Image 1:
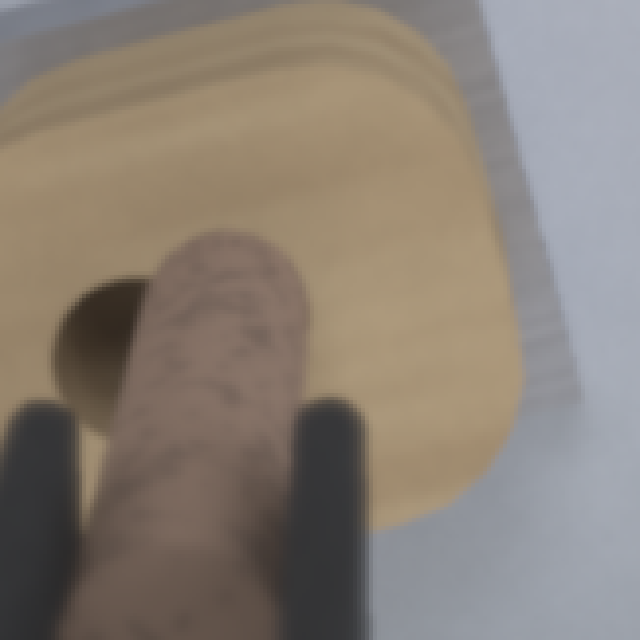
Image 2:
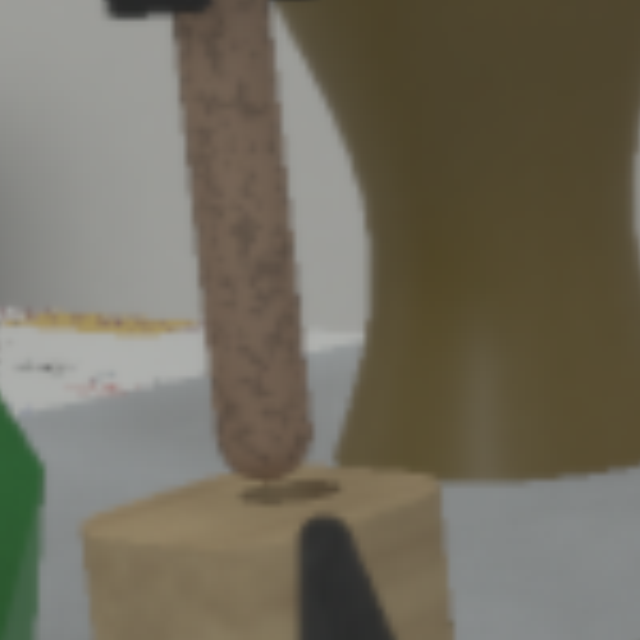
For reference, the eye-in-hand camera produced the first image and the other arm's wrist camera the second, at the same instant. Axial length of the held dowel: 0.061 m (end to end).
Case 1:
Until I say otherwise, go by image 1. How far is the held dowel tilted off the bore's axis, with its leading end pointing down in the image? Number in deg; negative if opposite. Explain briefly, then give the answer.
Leading end at (230, 292)
50 mm back along its center line: (185, 569)
If it were straight, that would be at (185, 569)
The difference has a component of 0.0 px down in the image
At about 21.66 px/mm, that's 0.0 / 21.66 = 0.0 mm
Its tail end leans asin(0.0 / 50) = 0° that way
Answer: 0
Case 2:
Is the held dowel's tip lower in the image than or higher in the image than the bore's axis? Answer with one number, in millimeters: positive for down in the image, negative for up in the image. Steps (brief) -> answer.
Leading end at (230, 292), bore at (138, 361)
Gap along the axis ≈ 3.0 mm
Pushed straight in, it lands at (232, 280)
Its miss has a component of 82.2 px up in the image
Scale that way ≈ 16.3 px/mm
Offset = 82.2 / 16.3 = 5.0 mm
Answer: -5.0
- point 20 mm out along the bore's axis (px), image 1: (114, 459)
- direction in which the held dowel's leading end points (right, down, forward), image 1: [0.05, -0.20, 0.98]
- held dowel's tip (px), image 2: (268, 479)
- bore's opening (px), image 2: (289, 492)
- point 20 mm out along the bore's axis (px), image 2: (269, 298)
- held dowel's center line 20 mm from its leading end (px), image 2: (248, 279)
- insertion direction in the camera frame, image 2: [0.12, 0.98, 0.13]
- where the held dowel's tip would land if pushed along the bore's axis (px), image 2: (271, 509)
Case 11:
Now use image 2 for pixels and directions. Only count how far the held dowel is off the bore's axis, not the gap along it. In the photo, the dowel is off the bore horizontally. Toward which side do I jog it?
The right side
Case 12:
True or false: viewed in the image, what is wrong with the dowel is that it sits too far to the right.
False
